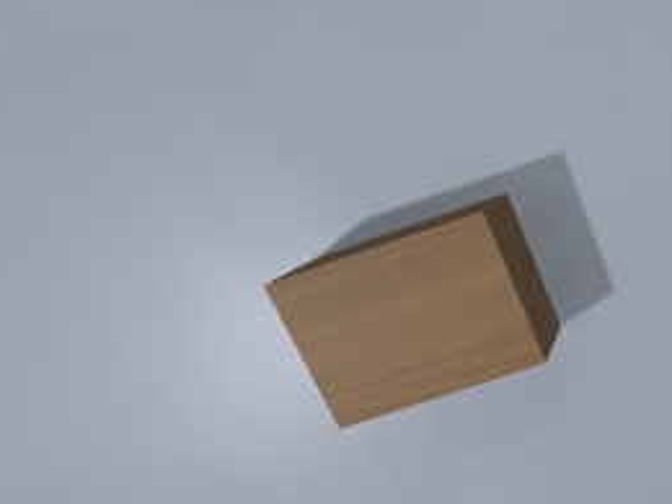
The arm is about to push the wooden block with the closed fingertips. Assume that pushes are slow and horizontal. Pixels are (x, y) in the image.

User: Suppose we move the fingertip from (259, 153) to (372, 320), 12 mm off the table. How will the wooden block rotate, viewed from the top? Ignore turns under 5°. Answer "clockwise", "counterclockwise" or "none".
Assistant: counterclockwise
